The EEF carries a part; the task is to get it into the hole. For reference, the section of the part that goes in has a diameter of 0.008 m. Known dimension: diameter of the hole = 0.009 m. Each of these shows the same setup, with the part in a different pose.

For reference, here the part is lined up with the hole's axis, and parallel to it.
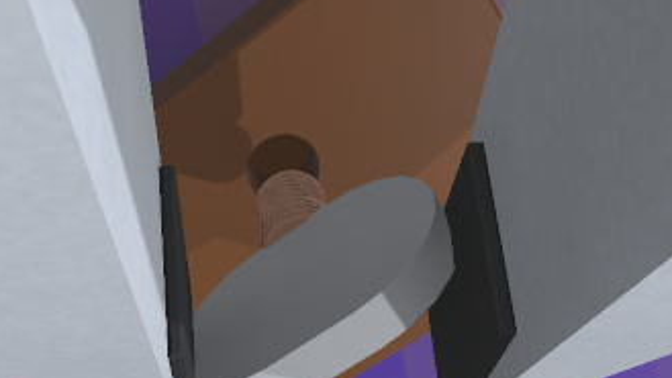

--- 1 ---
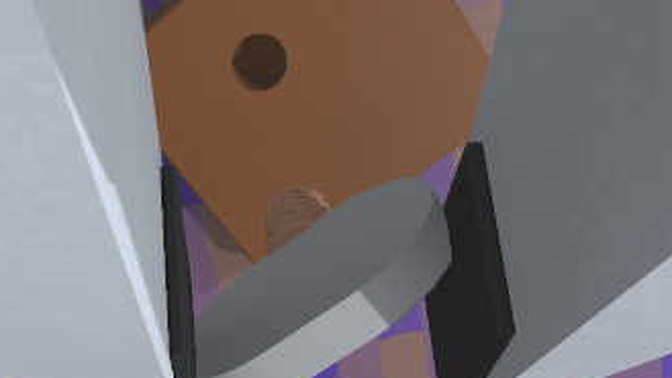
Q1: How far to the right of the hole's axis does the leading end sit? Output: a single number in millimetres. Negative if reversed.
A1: 1.2

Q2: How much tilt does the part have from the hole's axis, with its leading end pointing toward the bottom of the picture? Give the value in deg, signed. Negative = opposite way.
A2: 2

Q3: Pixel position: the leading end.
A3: [298, 217]

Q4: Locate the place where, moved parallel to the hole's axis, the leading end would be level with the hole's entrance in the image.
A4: [265, 91]

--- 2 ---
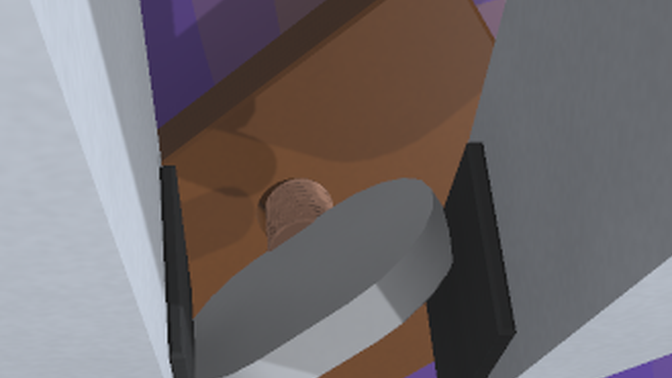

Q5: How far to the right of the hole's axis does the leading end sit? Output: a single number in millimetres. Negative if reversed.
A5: 0.8

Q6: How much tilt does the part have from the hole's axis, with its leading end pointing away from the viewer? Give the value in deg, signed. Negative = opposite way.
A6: 7

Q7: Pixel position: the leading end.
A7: [299, 209]

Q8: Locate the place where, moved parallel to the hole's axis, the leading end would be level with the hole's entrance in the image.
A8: [293, 182]

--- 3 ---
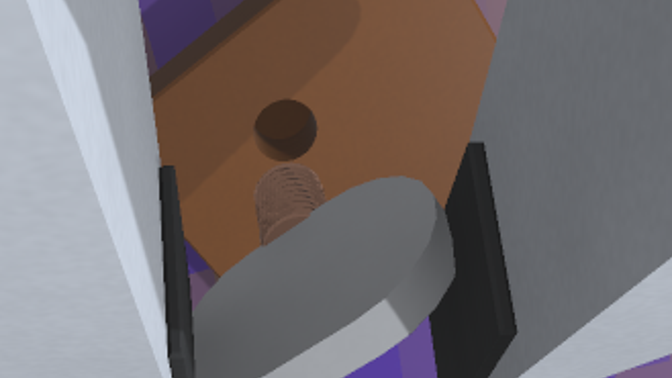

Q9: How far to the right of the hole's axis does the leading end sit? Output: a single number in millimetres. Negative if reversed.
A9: -1.3

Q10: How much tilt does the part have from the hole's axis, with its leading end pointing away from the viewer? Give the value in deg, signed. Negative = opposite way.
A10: -3

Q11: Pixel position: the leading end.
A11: [288, 193]

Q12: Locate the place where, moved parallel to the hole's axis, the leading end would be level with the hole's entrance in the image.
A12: [268, 101]

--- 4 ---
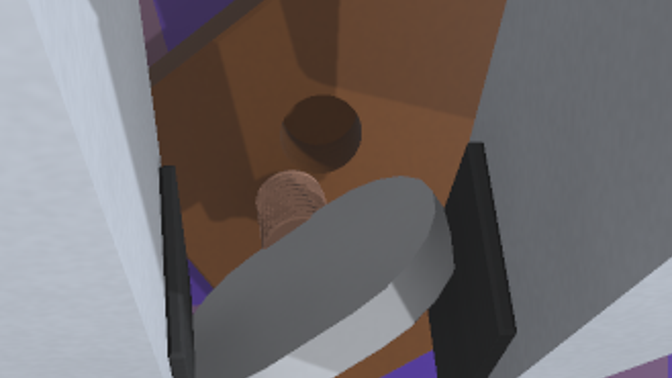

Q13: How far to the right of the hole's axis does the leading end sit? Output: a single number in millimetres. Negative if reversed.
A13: -3.6

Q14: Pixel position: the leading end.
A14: [289, 201]

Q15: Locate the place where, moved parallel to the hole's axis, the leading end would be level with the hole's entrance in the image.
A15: [289, 198]

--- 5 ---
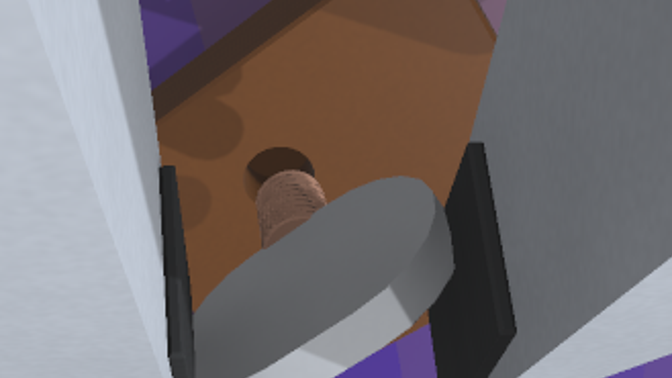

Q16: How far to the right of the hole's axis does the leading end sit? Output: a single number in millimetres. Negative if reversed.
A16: 1.1

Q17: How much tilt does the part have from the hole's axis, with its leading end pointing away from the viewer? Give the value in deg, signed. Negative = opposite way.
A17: 6

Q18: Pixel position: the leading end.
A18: [289, 201]

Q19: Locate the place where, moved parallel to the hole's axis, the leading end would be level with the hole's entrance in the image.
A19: [285, 154]

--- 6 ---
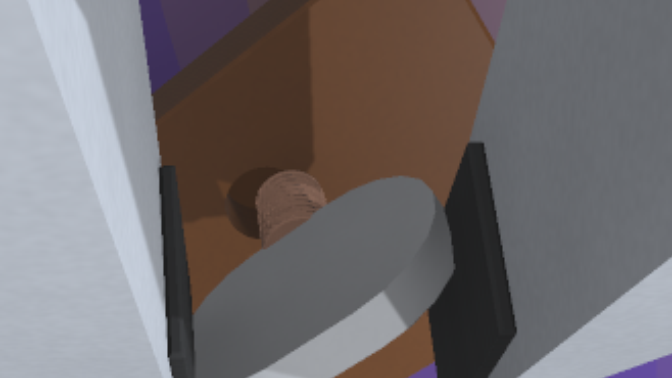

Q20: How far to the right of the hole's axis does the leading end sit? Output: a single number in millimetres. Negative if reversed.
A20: 2.9

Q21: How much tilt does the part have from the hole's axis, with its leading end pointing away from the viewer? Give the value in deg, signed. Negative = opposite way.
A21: 0

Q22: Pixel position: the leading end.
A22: [289, 201]

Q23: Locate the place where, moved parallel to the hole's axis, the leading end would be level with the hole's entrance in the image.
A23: [289, 200]

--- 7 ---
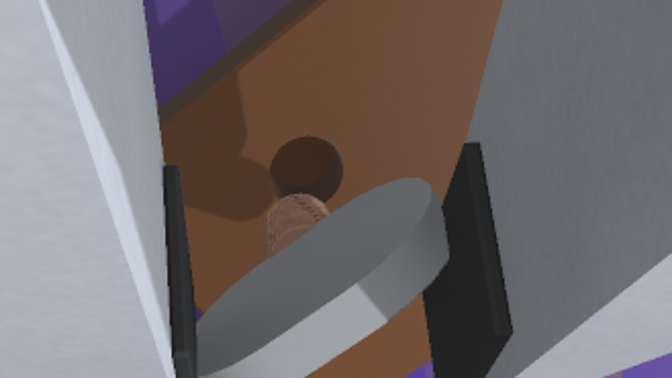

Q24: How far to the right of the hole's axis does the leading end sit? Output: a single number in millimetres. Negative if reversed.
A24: -2.6

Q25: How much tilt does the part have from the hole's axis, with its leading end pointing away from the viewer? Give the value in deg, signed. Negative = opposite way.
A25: 4

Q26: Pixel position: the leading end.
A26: [298, 225]

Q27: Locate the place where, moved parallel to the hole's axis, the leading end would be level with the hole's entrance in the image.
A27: [293, 204]
